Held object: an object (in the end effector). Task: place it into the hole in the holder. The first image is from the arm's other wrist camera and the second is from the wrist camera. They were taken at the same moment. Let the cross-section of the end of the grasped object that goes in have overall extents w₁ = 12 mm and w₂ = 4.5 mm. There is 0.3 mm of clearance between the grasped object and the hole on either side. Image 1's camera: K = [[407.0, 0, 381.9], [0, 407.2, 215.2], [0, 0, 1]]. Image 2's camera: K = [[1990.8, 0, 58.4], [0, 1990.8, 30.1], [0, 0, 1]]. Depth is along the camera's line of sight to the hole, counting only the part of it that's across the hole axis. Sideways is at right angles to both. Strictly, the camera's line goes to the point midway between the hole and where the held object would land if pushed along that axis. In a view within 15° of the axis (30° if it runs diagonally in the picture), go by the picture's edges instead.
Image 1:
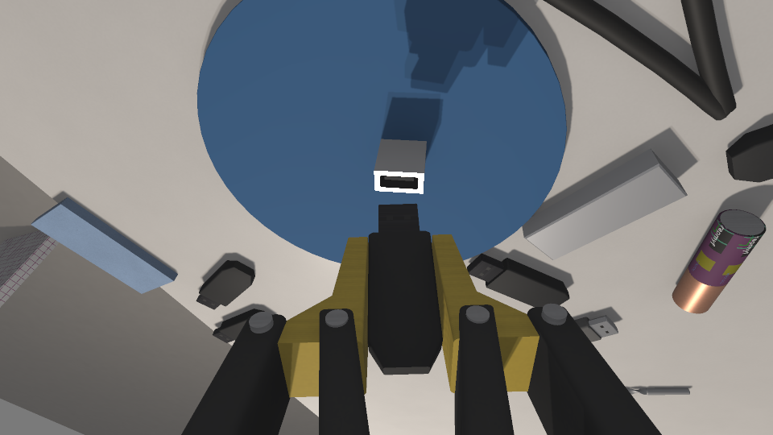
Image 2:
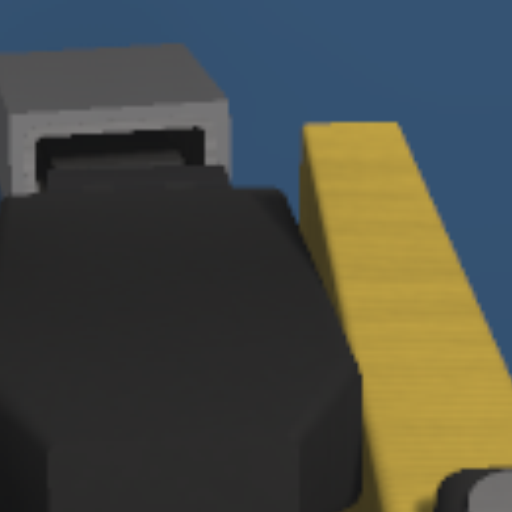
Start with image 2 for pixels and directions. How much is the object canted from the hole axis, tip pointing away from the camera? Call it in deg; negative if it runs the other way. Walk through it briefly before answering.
If it were straight, the object would be seen about 20° from end-on
It's seen about 14° from end-on
Its rear end leans 20 - 14 = 6° closer to the camera, so its tip points farther from the camera
Final answer: 6

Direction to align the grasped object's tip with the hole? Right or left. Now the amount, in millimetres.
Right, 0.1 mm

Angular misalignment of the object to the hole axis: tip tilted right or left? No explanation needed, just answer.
Right

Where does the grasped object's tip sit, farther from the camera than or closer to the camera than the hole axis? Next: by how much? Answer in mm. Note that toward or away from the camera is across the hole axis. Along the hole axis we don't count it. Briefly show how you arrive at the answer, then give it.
Image 2: tip at (137, 198), hole at (121, 164)
Image 1: tip at (397, 208), hole at (398, 182)
Let g be the gap along the axis, d the offset away from image 2's camera, and s the offset to the right in image 2
s ≈ -0.1 mm
In image 2 it looks 2.5 mm out along the axis: 0.33 g + 0.94 d = 2.5
In image 1 it looks 8.1 mm out along the axis: 0.65 g - 0.65 d + 0.4 s = 8.1
Solving: g = 11.2 mm, d = -1.3 mm
Final answer: Closer, 1.3 mm
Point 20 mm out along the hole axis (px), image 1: (392, 225)
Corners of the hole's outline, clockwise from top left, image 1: (379, 175), (418, 177), (417, 189), (380, 187)
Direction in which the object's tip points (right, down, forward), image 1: [-0.01, -0.75, 0.66]
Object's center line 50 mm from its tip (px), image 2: (173, 486)
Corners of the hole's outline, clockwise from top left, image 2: (34, 137), (205, 126), (205, 191), (37, 203)
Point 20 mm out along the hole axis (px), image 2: (171, 256)
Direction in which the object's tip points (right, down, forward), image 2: [0.01, -0.16, 0.99]
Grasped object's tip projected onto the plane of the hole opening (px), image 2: (111, 150)
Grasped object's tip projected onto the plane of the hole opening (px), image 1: (400, 185)

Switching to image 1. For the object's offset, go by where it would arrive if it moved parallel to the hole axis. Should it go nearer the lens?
Yes
